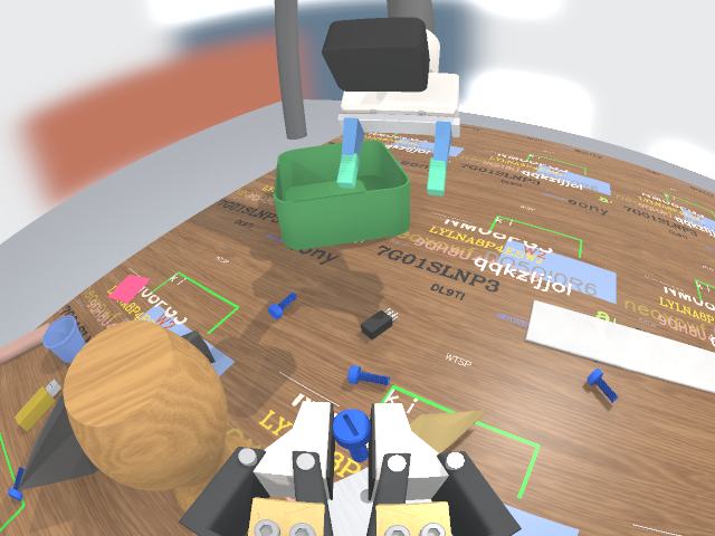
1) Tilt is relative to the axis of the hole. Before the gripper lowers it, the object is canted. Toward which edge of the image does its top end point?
Left

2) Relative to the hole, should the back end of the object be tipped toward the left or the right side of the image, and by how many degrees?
Toward the right side, 3 degrees

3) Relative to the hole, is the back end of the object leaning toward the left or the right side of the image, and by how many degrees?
Toward the left side, 3 degrees
